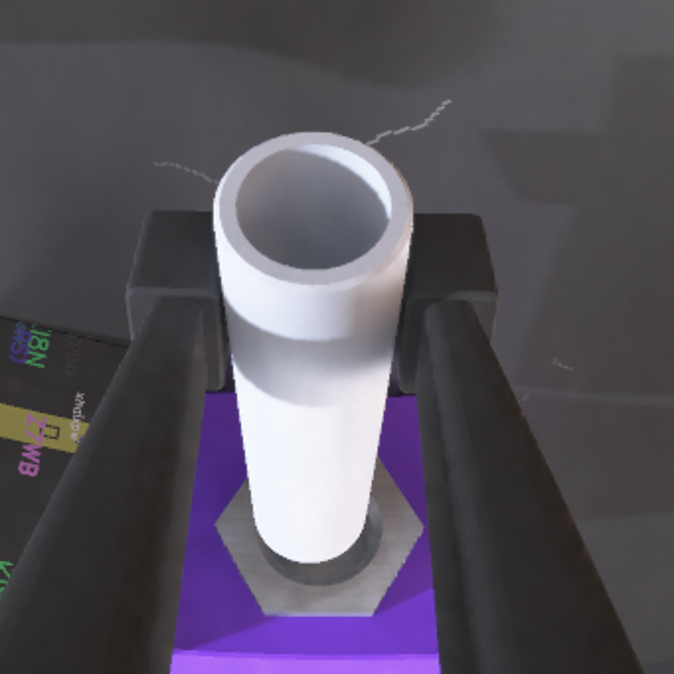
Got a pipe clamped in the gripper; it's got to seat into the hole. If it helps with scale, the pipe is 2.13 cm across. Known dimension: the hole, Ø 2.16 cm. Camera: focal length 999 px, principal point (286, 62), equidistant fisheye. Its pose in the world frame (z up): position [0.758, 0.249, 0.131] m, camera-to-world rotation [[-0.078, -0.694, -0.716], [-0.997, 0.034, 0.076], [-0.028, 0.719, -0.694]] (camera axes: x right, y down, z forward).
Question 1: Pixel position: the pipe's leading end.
(310, 510)

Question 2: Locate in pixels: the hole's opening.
(319, 526)

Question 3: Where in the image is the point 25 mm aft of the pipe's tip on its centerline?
(310, 464)

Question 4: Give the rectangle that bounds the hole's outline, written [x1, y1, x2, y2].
[266, 478, 372, 576]

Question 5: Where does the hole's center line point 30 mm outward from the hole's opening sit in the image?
(321, 477)

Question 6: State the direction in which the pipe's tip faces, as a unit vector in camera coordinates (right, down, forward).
[0.02, 0.70, 0.72]

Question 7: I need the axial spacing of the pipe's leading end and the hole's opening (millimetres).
13.3

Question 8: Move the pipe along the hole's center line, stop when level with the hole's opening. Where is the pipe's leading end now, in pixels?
(309, 530)

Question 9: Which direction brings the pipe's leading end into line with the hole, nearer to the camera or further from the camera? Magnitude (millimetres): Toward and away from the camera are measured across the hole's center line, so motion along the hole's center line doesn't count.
0.8 mm further

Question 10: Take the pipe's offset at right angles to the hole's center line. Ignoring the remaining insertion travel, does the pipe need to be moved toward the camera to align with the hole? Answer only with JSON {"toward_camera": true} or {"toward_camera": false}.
{"toward_camera": false}

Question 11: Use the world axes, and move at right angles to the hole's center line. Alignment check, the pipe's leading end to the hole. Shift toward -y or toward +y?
-y

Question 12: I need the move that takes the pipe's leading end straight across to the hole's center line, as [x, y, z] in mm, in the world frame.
[-0.1, -1.9, -0.8]

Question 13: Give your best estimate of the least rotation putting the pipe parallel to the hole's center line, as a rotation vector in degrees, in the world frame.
[0, 0, 0]

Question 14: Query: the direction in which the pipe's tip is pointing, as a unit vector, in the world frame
[-1.00, 0.06, 0.00]

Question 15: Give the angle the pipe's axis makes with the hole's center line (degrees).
0
